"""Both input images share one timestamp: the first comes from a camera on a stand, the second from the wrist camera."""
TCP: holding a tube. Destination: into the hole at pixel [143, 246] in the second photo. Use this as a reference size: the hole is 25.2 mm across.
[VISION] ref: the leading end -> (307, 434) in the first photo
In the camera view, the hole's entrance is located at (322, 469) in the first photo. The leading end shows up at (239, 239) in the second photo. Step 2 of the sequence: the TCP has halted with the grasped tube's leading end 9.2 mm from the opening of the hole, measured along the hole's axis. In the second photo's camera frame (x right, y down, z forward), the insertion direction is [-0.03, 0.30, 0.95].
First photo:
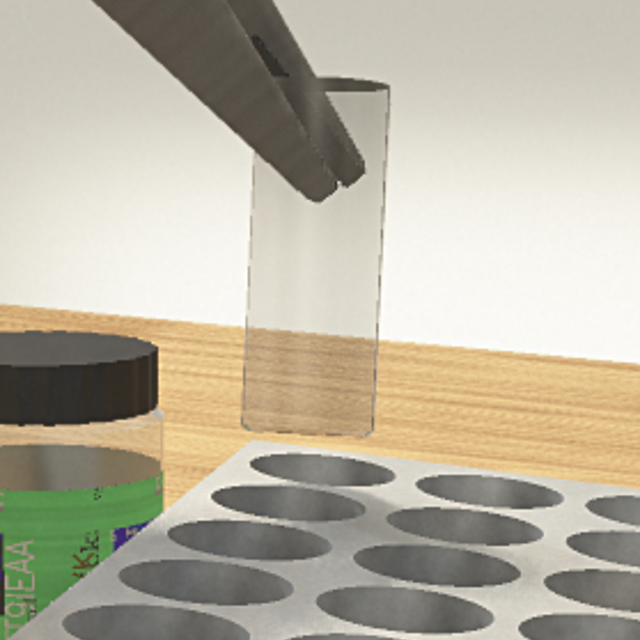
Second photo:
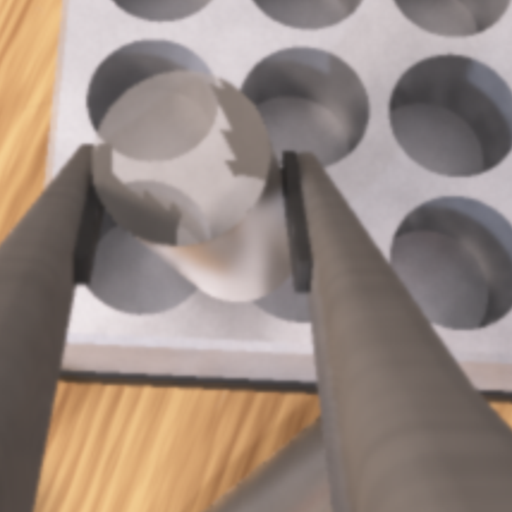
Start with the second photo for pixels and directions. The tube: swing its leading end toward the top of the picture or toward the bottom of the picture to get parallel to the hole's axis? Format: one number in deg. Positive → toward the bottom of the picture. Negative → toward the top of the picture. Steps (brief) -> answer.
Leading end at (239, 239)
50 mm back along its center line: (189, 170)
If it were straight, that would be at (259, 142)
The difference has a component of 26.3 px toward the bottom of the picture
At about 7.41 px/mm, that's 26.3 / 7.41 = 3.5 mm
Its back end leans asin(3.5 / 50) = 4° that way, so its leading end points toward the top of the picture
Answer: 4
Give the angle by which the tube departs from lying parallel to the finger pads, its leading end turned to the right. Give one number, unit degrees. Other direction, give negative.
10
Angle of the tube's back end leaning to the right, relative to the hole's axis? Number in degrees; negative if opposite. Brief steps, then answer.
Leading end at (239, 239)
50 mm back along its center line: (189, 170)
If it were straight, that would be at (259, 142)
The difference has a component of 70.0 px to the left
At about 7.83 px/mm, that's 70.0 / 7.83 = 8.9 mm
Its back end leans asin(8.9 / 50) = 10° that way, so its leading end points to the right
Answer: -10
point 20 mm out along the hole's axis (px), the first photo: (333, 354)
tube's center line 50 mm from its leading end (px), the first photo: (321, 127)
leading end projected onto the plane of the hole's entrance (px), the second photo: (237, 251)
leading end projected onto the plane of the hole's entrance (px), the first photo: (302, 488)
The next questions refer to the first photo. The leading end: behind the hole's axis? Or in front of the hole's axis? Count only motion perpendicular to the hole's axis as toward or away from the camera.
in front
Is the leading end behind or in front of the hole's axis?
in front
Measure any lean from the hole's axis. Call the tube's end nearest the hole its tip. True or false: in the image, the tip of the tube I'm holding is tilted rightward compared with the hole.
True
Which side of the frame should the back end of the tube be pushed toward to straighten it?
Right
